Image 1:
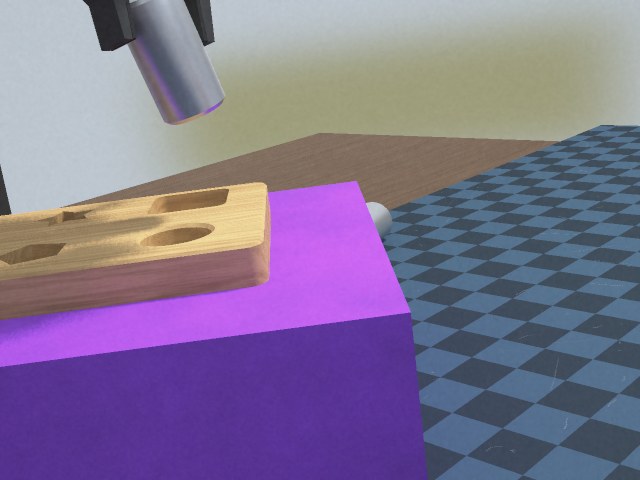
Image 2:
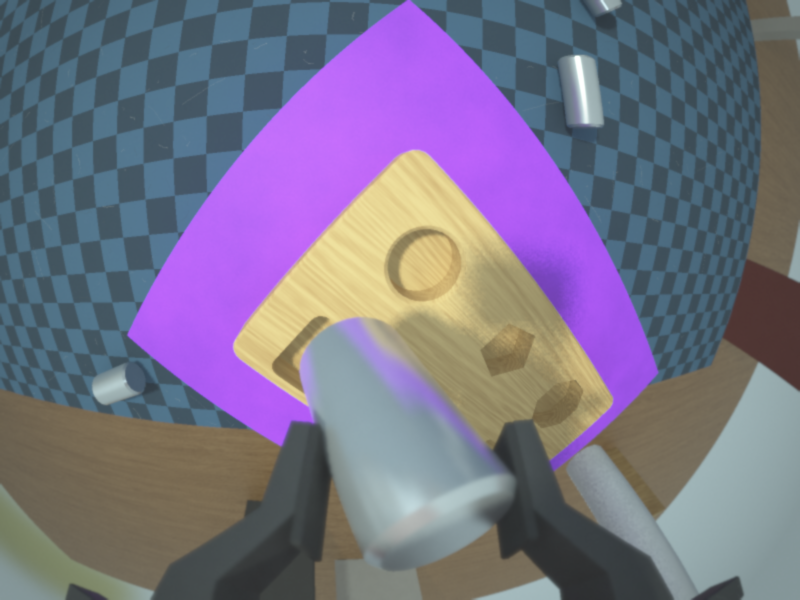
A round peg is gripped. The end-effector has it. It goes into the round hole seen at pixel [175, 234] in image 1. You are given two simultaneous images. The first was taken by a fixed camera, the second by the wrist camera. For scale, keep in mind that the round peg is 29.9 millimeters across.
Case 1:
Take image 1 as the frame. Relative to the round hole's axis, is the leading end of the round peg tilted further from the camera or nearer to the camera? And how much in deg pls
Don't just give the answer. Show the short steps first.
If it were straight, the round peg would be seen about 83° from end-on
It's seen about 78° from end-on
Its back end leans 83 - 78 = 5° nearer to the camera, so its leading end points further from the camera
So: further, 5°
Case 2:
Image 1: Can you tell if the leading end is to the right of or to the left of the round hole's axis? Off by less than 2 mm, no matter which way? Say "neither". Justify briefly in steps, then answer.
Leading end at (196, 112), round hole at (175, 234)
Gap along the axis ≈ 46.8 mm
Pushed straight in, it lands at (212, 212)
Its miss has a component of 40.5 px to the right
Scale that way ≈ 2.26 px/mm
Offset = 40.5 / 2.26 = 17.9 mm
So: right
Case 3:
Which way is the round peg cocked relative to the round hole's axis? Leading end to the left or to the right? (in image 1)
right
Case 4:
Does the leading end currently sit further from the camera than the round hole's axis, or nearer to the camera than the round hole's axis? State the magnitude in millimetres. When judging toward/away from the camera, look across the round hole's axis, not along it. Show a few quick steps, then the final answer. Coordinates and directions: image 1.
Image 1: leading end at (196, 112), round hole at (175, 234)
Image 2: leading end at (351, 360), round hole at (426, 267)
Let g be the gap along the axis, d the offset away from image 1's camera, and s the offset to the right in image 1
s ≈ 17.9 mm
In image 1 it looks 52.3 mm out along the axis: 0.97 g + 0.25 d - 0.01 s = 52.3
In image 2 it looks -31.9 mm across the axis (right is positive): -0.97 d - 0.24 s = -31.9
Solving: g = 46.8 mm, d = 28.5 mm
So: further, 28.5 mm
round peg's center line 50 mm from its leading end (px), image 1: (147, 5)
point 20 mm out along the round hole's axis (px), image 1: (167, 188)
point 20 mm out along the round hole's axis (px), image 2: (439, 284)
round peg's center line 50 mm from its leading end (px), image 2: (438, 516)
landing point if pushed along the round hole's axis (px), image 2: (349, 298)
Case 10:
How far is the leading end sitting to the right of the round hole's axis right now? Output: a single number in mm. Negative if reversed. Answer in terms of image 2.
-33.5
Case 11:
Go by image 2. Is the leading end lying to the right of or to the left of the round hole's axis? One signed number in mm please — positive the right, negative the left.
-33.5
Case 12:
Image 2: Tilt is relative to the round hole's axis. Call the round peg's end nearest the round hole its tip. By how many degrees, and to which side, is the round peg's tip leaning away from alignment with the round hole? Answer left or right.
13 degrees, left
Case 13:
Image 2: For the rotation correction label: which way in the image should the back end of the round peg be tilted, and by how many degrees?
Left, 13°
